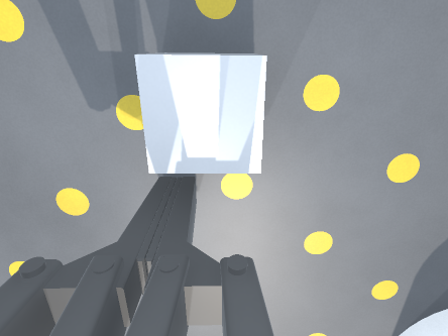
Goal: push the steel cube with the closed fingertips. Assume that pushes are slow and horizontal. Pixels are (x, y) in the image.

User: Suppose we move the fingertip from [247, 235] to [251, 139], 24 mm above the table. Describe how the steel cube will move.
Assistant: It slides, and turns counterclockwise by about 15° (seen from above).
